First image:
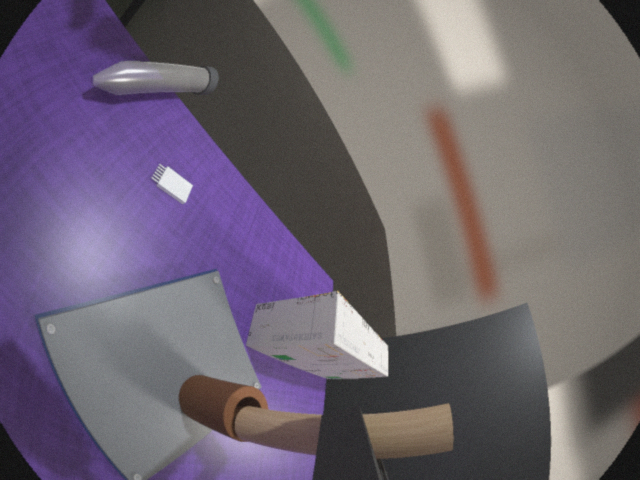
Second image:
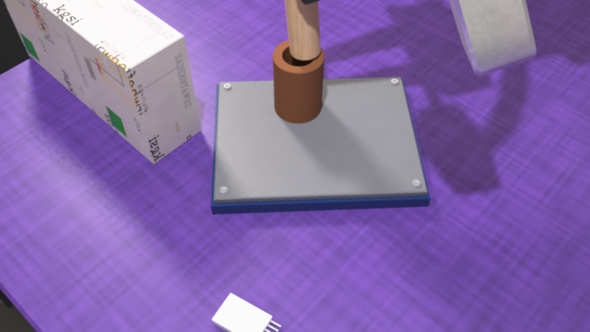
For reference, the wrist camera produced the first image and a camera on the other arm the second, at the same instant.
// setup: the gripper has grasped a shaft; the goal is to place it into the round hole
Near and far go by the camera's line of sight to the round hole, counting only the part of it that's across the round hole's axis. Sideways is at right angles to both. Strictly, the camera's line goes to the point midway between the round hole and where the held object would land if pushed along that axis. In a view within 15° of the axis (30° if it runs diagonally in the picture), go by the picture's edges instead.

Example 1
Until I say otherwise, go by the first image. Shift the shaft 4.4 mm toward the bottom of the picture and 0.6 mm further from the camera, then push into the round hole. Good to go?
No. That move goes the wrong way. Tilt the shaft's back end 3° toward the bottom of the picture and 3° nearer to the camera, pivoting on its tip. Move the shaft 4.4 mm toward the top of the picture and 0.6 mm further from the camera. Then slide it straight in.
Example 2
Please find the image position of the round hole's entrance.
(248, 414)
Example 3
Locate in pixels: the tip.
(248, 423)
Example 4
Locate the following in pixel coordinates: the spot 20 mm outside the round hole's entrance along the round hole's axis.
(283, 423)
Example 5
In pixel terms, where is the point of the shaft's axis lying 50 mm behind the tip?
(359, 436)
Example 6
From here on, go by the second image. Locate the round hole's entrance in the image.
(298, 55)
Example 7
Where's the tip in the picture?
(305, 49)
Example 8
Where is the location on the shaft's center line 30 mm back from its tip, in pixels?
(301, 5)
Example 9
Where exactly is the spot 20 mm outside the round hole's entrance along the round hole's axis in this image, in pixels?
(299, 26)
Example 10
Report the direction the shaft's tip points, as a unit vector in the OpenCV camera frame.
[0.08, 0.62, 0.78]
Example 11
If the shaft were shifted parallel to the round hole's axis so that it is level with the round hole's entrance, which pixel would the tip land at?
(305, 52)
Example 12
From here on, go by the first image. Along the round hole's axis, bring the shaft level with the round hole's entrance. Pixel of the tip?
(245, 422)
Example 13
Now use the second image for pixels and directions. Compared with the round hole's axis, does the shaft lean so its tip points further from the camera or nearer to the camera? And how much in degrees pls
0°
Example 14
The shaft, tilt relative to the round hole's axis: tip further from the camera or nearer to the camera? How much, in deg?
0°
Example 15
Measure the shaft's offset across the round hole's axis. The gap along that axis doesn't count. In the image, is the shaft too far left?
No
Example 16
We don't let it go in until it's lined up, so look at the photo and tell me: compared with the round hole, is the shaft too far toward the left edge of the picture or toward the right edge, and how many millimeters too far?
Toward the right edge, 3.8 mm
